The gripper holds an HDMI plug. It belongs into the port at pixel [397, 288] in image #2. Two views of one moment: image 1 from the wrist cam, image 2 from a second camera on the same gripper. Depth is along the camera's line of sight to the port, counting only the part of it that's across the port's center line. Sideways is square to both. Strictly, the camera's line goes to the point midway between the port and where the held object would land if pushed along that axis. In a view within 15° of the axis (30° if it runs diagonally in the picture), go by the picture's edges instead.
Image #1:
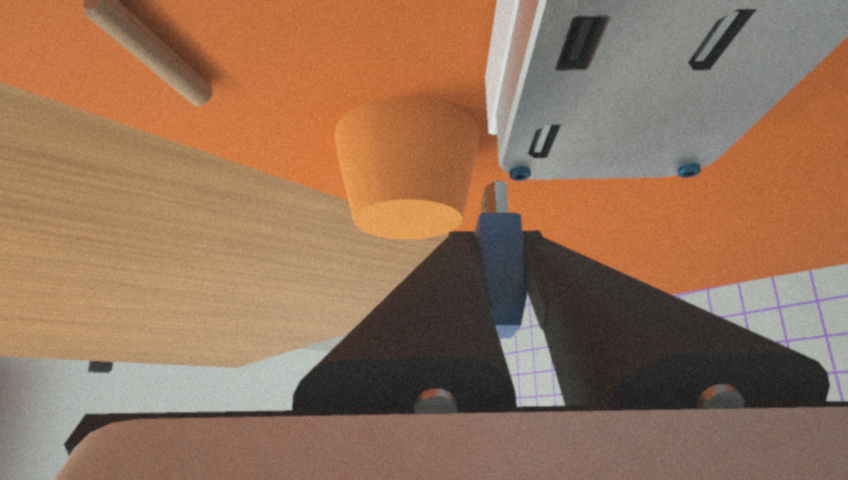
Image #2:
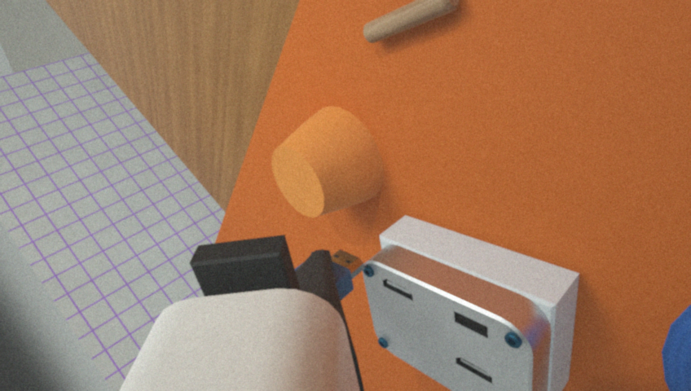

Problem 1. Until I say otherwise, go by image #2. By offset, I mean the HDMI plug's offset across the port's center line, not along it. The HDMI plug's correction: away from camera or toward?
Toward the camera.
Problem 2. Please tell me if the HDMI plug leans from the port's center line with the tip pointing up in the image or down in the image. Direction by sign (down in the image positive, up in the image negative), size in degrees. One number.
-1
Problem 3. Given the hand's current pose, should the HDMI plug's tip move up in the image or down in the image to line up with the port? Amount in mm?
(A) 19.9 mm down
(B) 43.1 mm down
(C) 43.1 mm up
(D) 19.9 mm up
A
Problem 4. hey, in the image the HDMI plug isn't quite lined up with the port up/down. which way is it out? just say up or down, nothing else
up
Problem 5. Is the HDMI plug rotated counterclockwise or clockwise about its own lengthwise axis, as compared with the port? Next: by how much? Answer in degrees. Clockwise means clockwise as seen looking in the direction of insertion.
Clockwise, 2°
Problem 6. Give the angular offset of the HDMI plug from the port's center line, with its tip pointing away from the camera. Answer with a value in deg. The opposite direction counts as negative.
+2
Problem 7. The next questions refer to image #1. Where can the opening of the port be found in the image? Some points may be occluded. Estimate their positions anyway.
[542, 142]
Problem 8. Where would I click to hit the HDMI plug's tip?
[492, 194]
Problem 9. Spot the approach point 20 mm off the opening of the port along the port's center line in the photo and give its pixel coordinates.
[551, 230]
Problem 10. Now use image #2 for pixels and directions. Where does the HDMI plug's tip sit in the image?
[350, 257]
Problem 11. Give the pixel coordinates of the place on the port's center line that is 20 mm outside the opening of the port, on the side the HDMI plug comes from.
[360, 321]
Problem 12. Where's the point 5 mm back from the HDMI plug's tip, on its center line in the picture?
[341, 264]
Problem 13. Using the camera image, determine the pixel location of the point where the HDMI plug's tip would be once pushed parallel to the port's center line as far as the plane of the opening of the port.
[356, 253]
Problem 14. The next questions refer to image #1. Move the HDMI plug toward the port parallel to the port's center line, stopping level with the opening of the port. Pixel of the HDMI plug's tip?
[491, 182]
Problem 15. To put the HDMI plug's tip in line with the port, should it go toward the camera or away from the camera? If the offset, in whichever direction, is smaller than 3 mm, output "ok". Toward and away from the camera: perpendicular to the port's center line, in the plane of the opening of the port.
Toward
